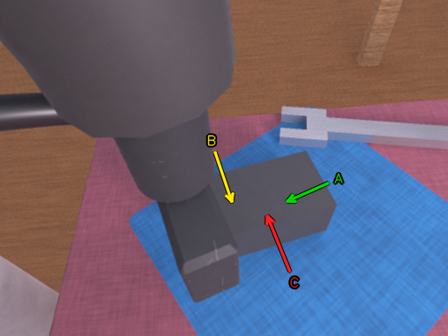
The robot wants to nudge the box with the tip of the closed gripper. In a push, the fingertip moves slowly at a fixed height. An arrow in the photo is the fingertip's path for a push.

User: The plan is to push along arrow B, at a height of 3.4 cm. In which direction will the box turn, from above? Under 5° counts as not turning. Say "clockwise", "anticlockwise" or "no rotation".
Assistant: anticlockwise
